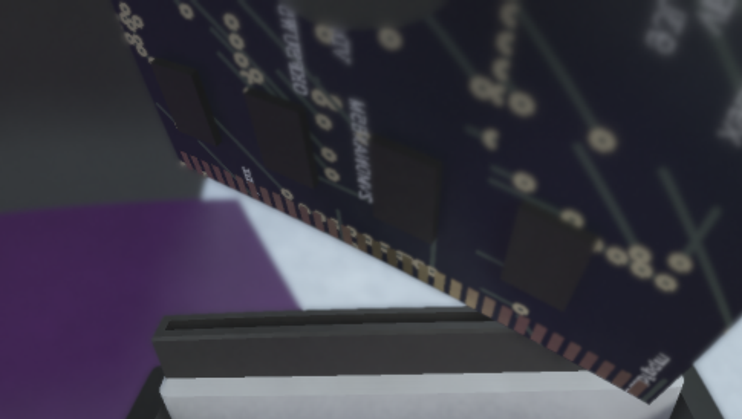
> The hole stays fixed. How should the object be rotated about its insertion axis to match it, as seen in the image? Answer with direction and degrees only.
counterclockwise 31 degrees
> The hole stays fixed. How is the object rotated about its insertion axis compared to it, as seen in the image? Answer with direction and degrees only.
clockwise 31 degrees
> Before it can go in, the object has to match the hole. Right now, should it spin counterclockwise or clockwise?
counterclockwise
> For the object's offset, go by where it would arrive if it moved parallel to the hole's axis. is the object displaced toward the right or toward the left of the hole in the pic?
toward the left
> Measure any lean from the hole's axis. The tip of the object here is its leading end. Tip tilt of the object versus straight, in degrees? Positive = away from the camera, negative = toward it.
+25°
